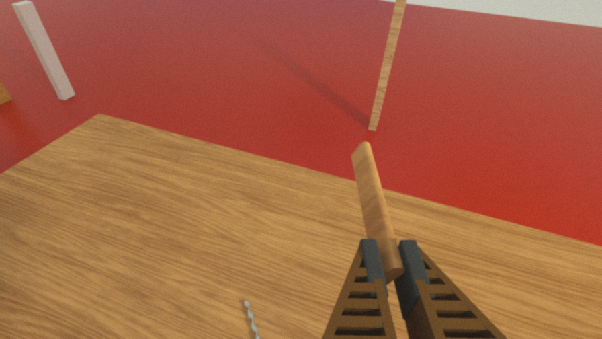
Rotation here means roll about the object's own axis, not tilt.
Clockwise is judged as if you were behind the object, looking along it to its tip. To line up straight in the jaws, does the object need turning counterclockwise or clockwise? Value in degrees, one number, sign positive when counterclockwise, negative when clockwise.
24

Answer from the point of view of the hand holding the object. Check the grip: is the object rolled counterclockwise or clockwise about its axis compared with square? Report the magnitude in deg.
clockwise, 24 degrees
